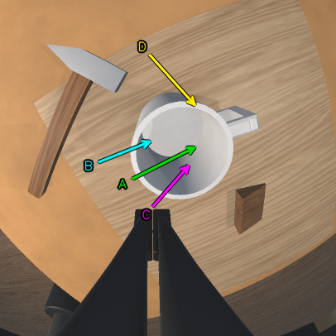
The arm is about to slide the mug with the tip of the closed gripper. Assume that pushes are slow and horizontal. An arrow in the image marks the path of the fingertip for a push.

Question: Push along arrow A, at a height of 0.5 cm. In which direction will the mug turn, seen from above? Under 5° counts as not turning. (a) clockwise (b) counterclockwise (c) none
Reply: b
